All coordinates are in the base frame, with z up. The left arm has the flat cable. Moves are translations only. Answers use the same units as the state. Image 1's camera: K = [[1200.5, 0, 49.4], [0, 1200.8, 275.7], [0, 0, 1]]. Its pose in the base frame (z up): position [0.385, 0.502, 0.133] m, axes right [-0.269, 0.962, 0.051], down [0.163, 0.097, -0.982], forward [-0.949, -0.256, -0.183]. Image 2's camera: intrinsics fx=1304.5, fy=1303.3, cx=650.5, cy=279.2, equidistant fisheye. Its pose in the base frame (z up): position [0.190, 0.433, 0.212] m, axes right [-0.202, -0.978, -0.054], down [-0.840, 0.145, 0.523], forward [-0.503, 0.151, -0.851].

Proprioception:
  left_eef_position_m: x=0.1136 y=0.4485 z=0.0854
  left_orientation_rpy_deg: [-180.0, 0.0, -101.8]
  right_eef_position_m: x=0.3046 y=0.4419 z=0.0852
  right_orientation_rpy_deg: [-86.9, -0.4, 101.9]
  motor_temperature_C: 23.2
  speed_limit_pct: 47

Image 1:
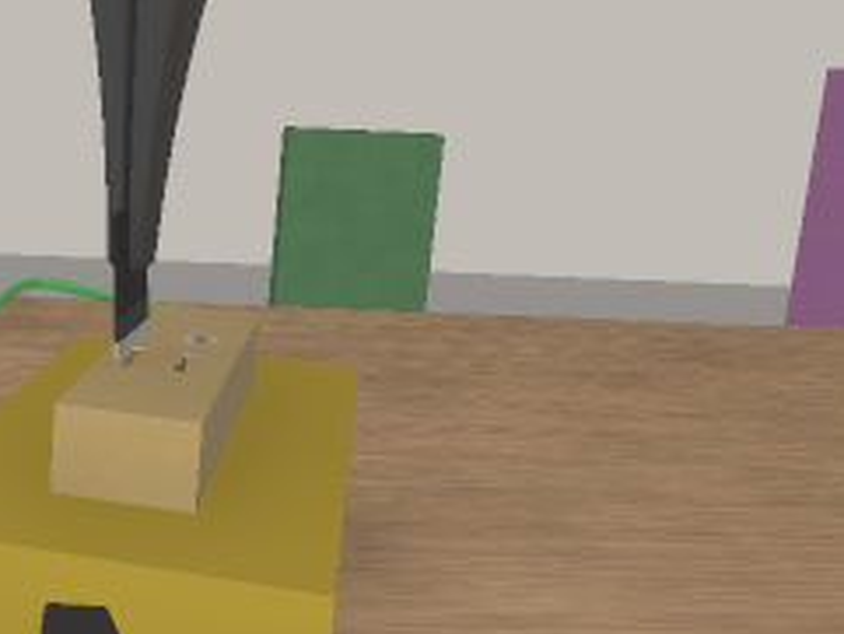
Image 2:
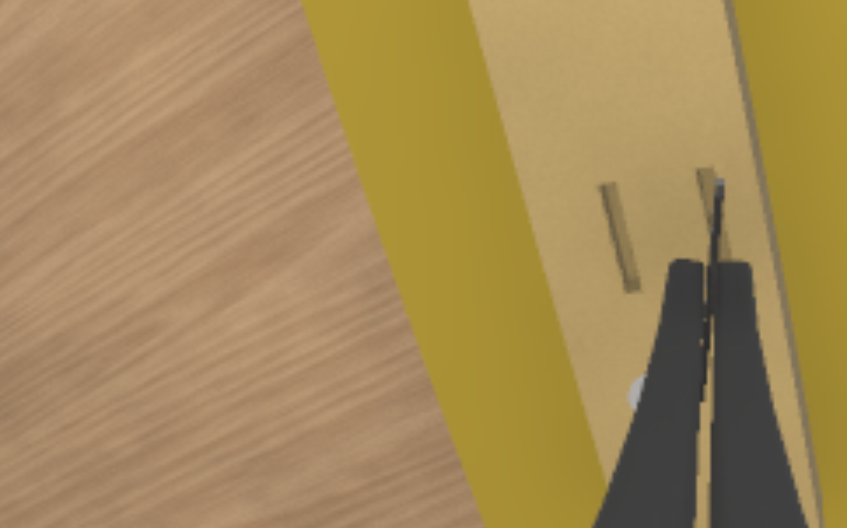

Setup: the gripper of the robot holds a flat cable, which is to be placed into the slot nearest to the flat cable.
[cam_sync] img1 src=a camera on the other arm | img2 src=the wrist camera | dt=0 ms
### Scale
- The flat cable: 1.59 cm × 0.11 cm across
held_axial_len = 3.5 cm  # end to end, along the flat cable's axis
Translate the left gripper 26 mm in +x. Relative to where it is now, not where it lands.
x=0.0260 y=0.0000 z=0.0000
